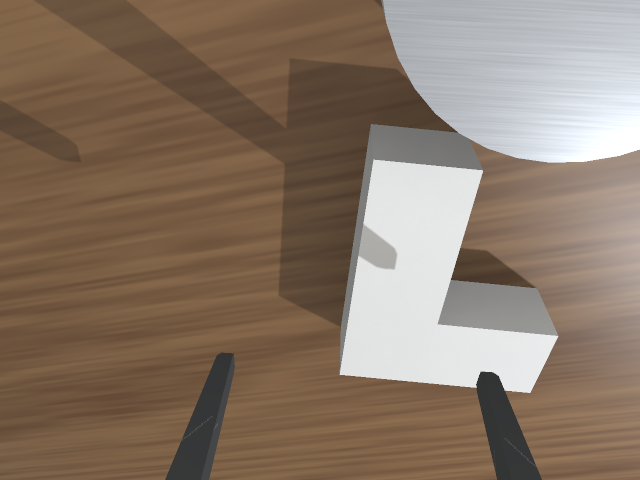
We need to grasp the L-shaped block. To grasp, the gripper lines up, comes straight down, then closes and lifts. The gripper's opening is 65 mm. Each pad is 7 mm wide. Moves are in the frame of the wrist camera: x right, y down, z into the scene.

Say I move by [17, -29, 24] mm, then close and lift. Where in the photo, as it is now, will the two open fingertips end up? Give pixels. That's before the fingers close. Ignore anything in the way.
[301, 248] and [509, 262]

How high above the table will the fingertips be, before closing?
11 mm

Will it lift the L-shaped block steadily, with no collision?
Yes

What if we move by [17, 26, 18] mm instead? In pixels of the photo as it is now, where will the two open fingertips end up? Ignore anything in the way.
[301, 432] and [517, 448]

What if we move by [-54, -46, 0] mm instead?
[32, 186] and [275, 203]

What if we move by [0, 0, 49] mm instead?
[257, 328] and [436, 341]
